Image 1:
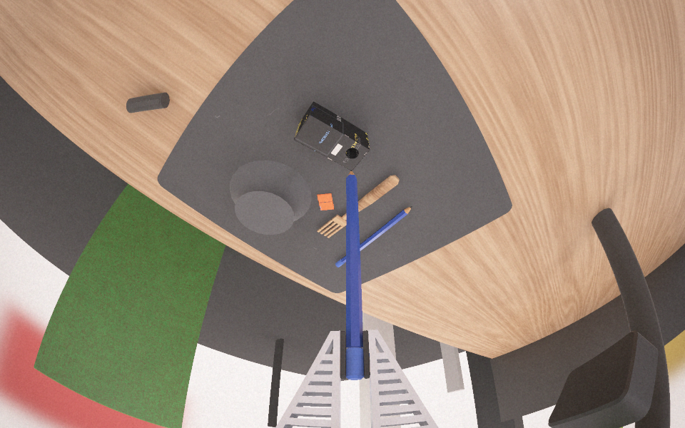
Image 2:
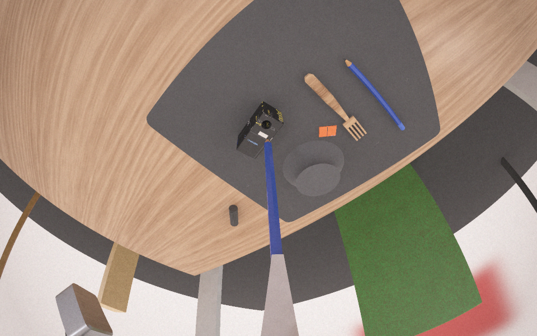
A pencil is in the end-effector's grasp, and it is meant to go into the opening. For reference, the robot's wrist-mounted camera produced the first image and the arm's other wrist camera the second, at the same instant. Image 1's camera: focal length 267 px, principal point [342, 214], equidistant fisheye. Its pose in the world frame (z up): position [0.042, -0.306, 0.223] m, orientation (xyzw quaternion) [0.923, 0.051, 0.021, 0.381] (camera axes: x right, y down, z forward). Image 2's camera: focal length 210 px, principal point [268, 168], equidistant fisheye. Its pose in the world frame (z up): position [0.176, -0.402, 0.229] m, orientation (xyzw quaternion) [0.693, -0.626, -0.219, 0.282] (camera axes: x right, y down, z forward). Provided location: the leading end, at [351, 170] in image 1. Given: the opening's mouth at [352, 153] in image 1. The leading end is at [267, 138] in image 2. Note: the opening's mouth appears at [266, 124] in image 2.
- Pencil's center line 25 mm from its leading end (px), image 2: [268, 154]
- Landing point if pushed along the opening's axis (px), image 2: [266, 125]
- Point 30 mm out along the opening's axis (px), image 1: [353, 174]
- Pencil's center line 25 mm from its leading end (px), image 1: [351, 191]
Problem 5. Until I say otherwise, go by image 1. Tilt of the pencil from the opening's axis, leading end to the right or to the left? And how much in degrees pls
0.6° right
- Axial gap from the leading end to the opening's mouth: 24.9 mm
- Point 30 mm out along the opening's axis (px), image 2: [267, 140]
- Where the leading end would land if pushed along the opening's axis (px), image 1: [350, 153]
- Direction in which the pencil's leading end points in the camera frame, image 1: [0.01, -0.70, 0.71]
